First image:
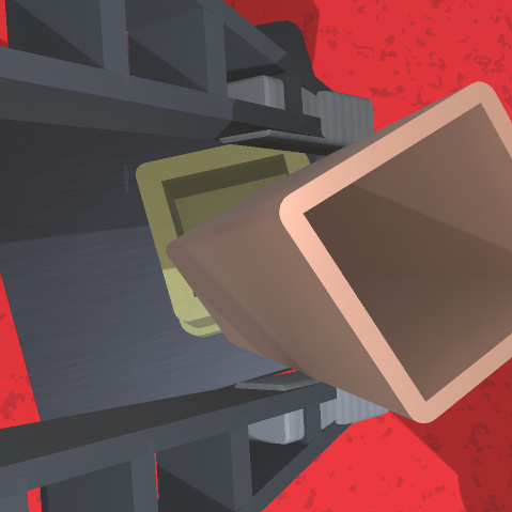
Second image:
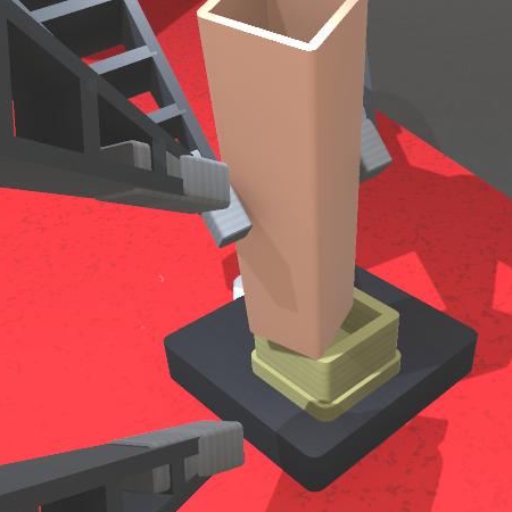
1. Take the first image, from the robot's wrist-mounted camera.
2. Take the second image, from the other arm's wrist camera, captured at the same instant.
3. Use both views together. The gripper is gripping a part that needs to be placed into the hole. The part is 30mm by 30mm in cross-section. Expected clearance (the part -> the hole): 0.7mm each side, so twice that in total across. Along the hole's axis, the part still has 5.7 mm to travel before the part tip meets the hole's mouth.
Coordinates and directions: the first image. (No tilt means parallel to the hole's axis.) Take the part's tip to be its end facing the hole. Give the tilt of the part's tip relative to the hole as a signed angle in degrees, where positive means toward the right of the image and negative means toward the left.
-15.0°

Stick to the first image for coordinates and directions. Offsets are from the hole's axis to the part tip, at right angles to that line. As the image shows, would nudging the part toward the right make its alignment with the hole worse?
Yes

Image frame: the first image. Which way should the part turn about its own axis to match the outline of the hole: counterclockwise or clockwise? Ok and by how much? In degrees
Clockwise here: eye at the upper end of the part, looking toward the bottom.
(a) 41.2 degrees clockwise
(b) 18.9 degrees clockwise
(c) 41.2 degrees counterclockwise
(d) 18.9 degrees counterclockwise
b

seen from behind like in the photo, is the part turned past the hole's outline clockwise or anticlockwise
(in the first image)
anticlockwise

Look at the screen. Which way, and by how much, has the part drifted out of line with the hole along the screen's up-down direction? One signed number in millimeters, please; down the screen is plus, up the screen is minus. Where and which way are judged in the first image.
+12 mm

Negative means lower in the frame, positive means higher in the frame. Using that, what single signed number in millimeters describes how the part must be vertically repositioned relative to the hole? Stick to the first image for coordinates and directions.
+12 mm

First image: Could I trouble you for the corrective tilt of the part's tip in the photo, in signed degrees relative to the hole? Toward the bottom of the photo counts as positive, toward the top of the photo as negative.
+7.5°

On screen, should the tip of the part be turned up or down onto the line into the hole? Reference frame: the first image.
down

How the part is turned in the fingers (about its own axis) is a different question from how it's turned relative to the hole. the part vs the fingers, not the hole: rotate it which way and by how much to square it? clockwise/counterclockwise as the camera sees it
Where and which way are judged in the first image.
clockwise, 30.4°

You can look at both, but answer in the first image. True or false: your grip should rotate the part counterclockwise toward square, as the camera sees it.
False
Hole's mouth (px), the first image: (240, 223)
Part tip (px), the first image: (250, 265)
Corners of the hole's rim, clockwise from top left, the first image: (161, 181), (283, 153), (316, 264), (194, 297)
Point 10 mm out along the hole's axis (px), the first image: (236, 215)
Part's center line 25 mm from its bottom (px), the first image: (271, 263)
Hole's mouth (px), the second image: (326, 314)
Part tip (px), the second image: (302, 316)
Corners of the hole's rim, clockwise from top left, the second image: (269, 314), (326, 281), (382, 314), (325, 351)
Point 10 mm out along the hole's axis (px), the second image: (326, 293)
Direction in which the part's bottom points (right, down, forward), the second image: [-0.03, 0.55, 0.83]
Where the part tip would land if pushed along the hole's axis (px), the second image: (302, 327)
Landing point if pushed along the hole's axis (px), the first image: (252, 268)
